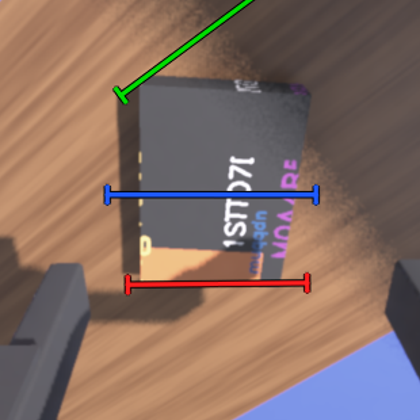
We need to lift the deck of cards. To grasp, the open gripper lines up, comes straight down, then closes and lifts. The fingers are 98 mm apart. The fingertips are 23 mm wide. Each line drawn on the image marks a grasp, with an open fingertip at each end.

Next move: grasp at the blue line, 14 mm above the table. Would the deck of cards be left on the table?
No
